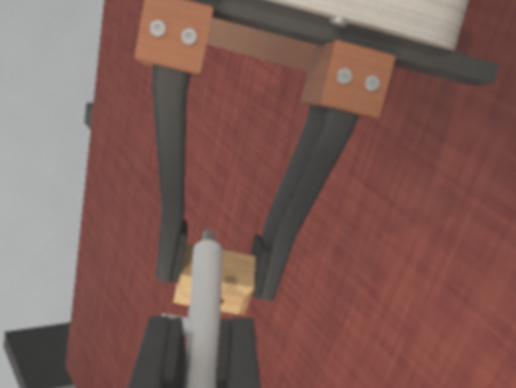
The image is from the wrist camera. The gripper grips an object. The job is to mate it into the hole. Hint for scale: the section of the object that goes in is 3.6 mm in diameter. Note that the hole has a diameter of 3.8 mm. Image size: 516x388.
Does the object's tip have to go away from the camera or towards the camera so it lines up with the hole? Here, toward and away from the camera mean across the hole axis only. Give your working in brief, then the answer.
Tip at (208, 234), hole at (217, 301)
Gap along the axis ≈ 9.2 mm
Pushed straight in, it lands at (211, 210)
Its miss has a component of 89.0 px towards the camera
Scale that way ≈ 2.59 px/mm
Offset = 89.0 / 2.59 = 34.4 mm
Answer: away
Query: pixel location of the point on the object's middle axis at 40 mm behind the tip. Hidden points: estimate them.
(202, 365)
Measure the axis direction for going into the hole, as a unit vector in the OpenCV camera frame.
[0.00, -0.71, 0.70]
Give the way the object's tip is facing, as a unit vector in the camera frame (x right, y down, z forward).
[-0.04, -0.71, 0.70]
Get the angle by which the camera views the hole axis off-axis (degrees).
48°
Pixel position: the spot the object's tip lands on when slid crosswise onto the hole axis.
(215, 325)
